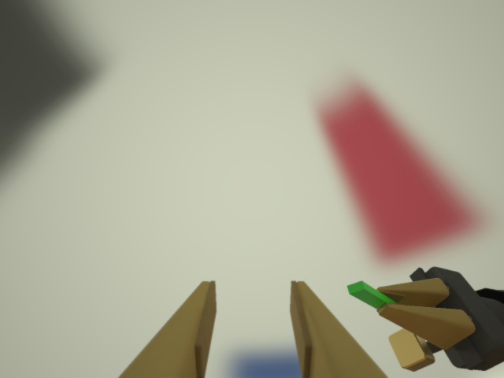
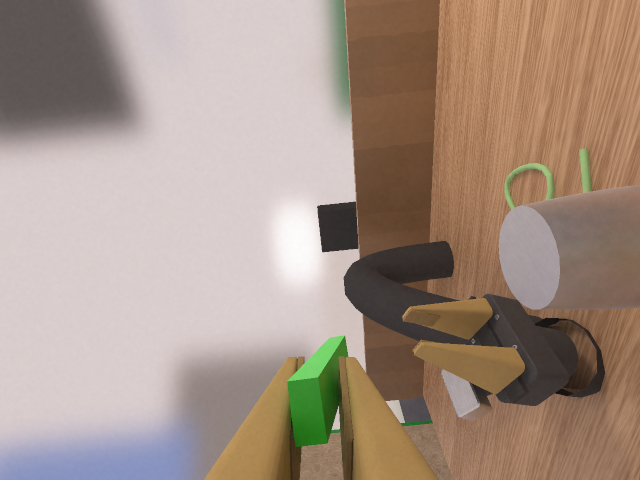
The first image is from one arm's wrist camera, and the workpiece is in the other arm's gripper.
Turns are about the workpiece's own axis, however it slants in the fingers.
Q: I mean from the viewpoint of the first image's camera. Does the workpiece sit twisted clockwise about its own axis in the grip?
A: yes
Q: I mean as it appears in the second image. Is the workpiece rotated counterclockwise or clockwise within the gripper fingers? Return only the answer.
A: counterclockwise
